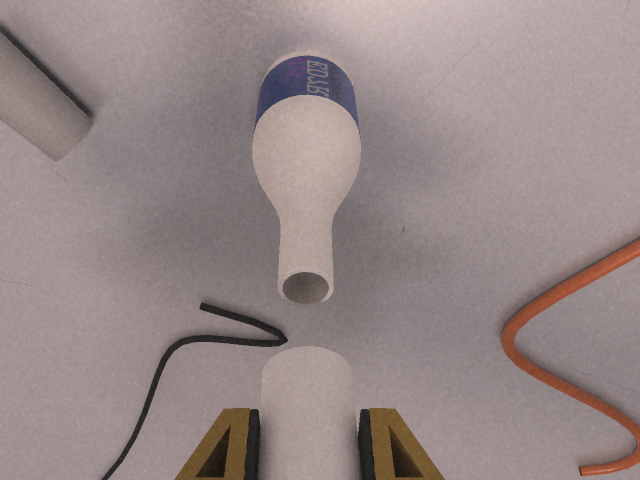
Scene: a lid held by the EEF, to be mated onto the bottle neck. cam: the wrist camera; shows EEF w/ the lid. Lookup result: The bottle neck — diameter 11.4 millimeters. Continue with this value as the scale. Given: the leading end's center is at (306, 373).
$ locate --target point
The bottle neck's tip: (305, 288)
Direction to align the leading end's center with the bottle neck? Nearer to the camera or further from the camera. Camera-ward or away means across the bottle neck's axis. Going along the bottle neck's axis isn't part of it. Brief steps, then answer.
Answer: Leading end at (306, 373), bottle neck at (305, 288)
Gap along the axis ≈ 17.3 mm
Pushed straight on, it lands at (307, 302)
Its miss has a component of 14.3 px further from the camera
Scale that way ≈ 3.37 px/mm
Offset = 14.3 / 3.37 = 4.2 mm
So: nearer

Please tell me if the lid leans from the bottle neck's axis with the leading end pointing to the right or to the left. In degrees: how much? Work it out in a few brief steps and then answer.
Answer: Leading end at (306, 373)
10 mm back along its center line: (308, 422)
If it were straight, that would be at (306, 423)
The difference has a component of 1.5 px to the right
At about 5.93 px/mm, that's 1.5 / 5.93 = 0.3 mm
Its rear end leans asin(0.3 / 10) = 2° that way, so its leading end points to the left
So: left, 2°

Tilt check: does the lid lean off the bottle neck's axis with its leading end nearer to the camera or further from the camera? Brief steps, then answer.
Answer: If it were straight, the lid would be seen about 55° from end-on
It's seen about 53° from end-on
Its rear end leans 55 - 53 = 2° nearer to the camera, so its leading end points further from the camera
So: further

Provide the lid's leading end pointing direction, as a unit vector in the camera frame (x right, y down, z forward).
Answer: [-0.03, -0.63, 0.77]

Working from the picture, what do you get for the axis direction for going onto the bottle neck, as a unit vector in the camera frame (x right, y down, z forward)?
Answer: [0.00, -0.66, 0.75]

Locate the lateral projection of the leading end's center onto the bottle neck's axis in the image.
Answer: (305, 359)
